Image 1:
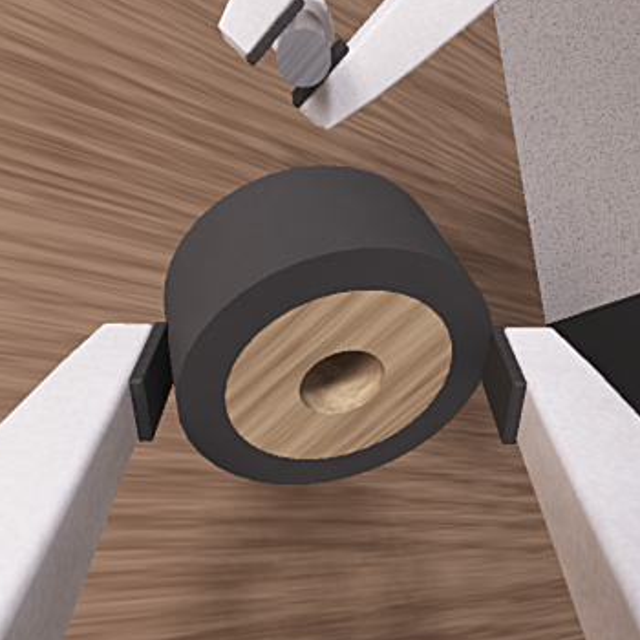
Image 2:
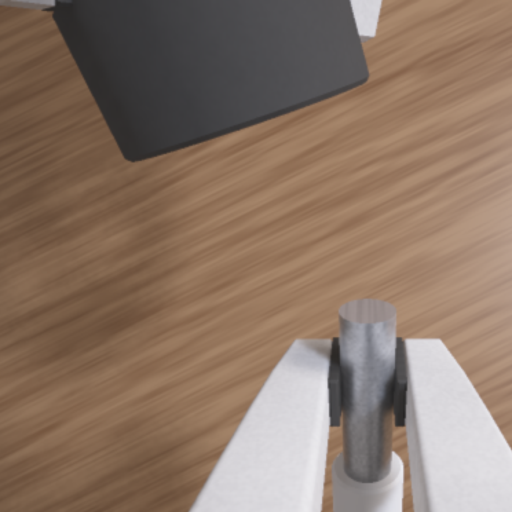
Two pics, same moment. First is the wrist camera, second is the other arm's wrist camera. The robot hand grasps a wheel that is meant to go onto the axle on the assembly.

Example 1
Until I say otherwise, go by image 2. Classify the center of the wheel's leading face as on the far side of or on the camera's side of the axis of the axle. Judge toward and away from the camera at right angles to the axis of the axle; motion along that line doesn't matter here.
Far side
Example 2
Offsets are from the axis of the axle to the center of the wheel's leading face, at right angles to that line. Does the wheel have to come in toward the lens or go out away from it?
in
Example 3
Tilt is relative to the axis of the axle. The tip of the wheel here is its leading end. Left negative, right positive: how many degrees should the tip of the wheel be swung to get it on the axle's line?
-16.4°
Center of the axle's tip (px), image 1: (303, 58)
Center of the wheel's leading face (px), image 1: (306, 289)
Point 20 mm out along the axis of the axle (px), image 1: (305, 81)
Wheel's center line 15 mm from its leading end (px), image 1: (330, 352)
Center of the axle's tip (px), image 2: (367, 310)
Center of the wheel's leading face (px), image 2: (250, 120)
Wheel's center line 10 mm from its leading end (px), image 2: (227, 58)
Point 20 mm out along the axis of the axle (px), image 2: (367, 184)
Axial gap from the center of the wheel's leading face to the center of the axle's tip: 26.6 mm
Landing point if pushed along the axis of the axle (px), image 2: (265, 262)
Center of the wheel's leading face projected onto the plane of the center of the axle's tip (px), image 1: (304, 226)
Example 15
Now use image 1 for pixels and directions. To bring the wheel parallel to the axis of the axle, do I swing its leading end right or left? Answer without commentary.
Right
